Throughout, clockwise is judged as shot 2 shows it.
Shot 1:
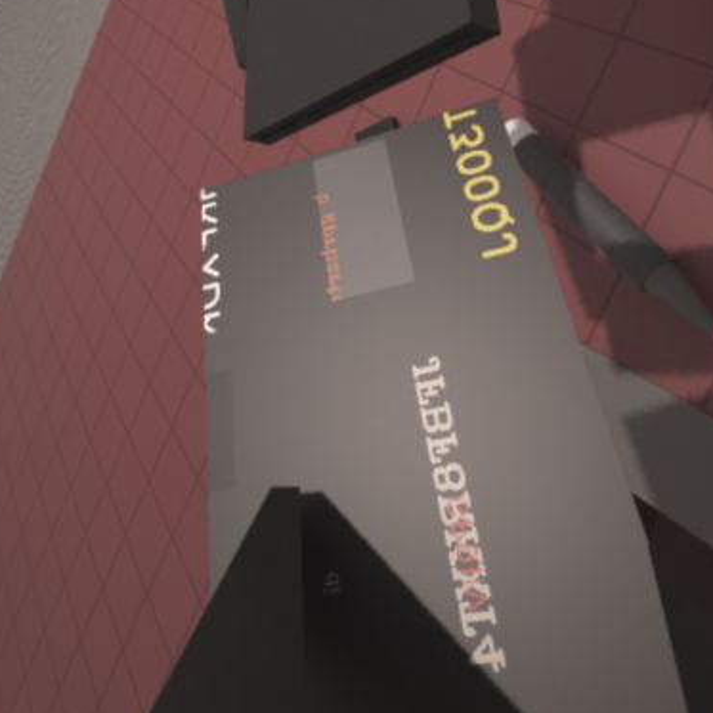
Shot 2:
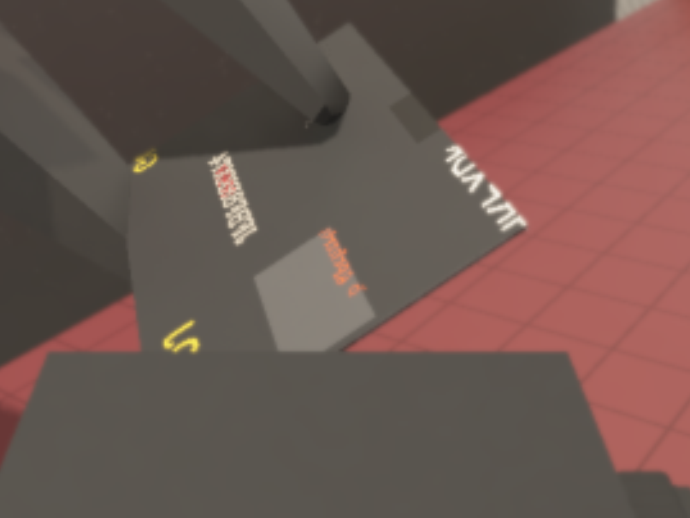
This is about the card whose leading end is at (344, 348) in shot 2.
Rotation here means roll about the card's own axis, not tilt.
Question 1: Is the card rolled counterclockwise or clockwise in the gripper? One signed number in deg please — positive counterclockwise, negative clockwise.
-25
